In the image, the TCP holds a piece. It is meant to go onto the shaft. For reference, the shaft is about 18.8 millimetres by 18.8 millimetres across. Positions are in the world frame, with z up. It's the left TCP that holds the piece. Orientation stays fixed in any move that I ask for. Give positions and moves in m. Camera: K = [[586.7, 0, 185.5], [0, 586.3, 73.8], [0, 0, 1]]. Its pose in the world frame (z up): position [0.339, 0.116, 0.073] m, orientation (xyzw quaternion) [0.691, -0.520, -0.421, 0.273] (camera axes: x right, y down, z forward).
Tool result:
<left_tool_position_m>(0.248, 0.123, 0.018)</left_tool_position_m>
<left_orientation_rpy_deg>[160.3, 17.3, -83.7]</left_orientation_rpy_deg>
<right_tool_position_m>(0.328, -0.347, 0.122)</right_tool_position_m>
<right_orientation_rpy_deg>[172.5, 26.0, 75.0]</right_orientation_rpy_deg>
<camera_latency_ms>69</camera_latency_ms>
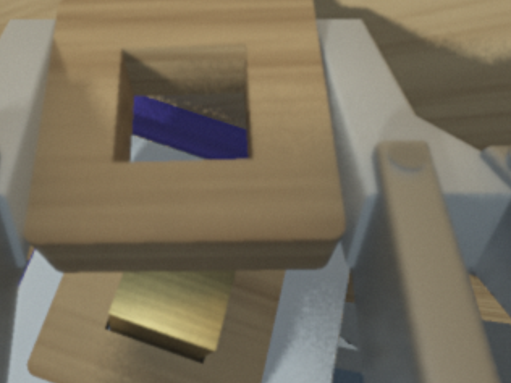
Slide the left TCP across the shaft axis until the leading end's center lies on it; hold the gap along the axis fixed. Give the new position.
(0.248, 0.118, 0.037)
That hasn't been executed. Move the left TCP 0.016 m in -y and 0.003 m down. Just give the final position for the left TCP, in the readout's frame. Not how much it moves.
(0.248, 0.107, 0.015)
